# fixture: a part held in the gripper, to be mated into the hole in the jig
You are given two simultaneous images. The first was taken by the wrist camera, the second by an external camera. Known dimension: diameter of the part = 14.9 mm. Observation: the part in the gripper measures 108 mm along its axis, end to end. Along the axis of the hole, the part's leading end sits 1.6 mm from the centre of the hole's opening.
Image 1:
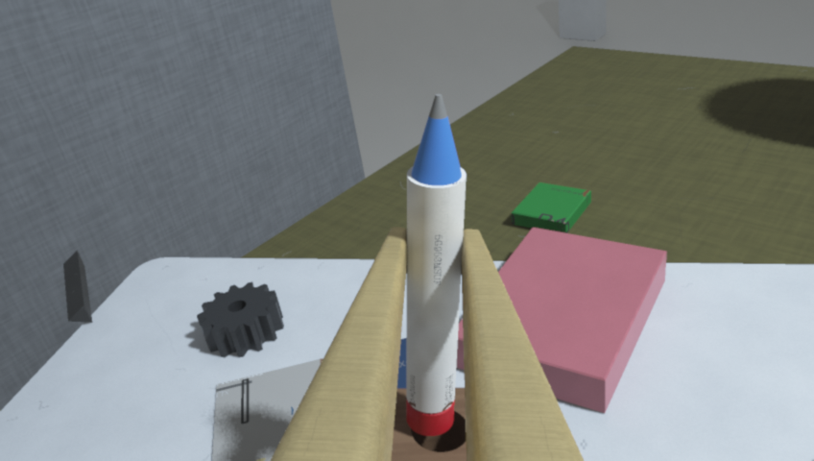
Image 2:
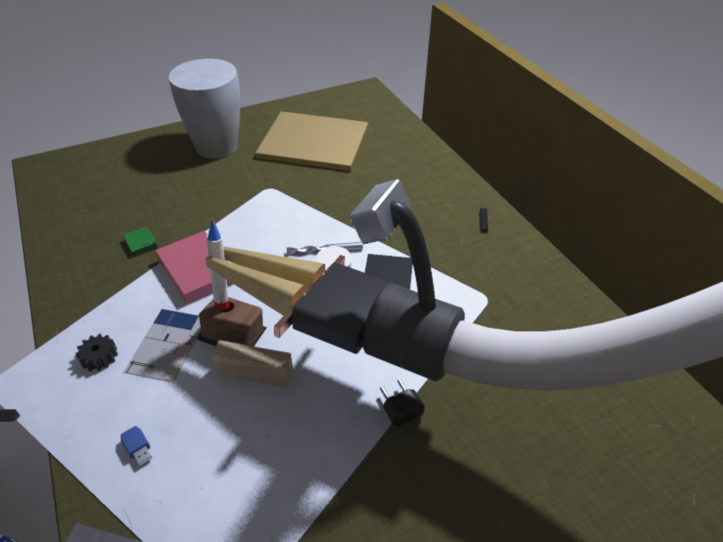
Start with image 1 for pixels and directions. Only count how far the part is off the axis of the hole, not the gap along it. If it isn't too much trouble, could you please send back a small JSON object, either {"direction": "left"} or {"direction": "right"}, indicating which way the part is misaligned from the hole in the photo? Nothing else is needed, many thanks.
{"direction": "left"}
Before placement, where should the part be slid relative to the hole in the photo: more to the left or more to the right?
It should be slid more to the right.
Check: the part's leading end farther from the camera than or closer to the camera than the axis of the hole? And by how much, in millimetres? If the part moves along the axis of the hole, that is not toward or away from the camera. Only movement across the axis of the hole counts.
farther, 2.0 mm
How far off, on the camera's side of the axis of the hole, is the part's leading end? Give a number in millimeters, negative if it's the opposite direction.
-2.0
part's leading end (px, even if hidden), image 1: (429, 420)
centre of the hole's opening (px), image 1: (439, 428)
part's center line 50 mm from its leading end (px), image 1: (433, 292)
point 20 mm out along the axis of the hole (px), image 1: (441, 381)
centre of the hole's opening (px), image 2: (225, 306)
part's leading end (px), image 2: (221, 306)
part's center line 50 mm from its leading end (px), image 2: (217, 268)
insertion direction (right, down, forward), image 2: [-0.06, 0.79, 0.61]
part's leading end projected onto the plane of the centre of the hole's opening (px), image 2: (221, 307)
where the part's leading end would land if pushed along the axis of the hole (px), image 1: (429, 423)
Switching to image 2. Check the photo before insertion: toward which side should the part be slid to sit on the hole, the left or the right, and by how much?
The right, 3.6 mm
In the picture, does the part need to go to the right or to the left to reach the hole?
It needs to go to the right.
